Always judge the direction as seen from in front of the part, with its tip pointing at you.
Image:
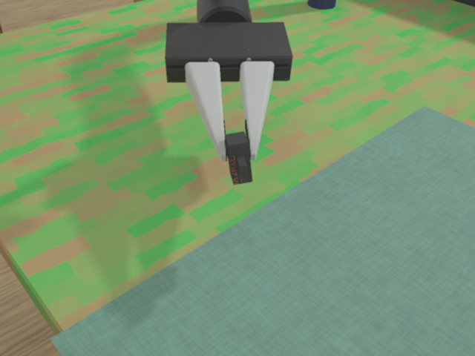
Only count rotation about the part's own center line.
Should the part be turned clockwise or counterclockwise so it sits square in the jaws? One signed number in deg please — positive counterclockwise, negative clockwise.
-7
